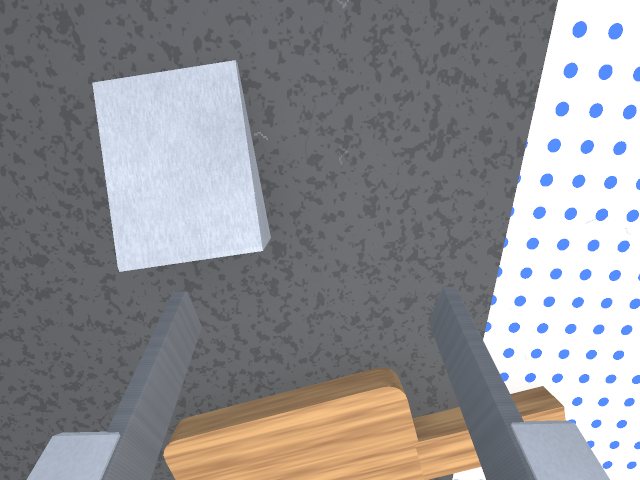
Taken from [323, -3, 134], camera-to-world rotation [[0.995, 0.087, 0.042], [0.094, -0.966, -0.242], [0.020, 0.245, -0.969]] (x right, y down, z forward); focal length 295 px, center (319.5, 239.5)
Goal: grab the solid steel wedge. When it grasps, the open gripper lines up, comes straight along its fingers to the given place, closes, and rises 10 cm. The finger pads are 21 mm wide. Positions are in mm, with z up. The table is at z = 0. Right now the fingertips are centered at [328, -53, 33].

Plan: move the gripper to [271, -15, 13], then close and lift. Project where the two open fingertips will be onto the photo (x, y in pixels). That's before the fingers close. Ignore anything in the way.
[70, 186] and [294, 183]

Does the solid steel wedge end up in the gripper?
Yes.
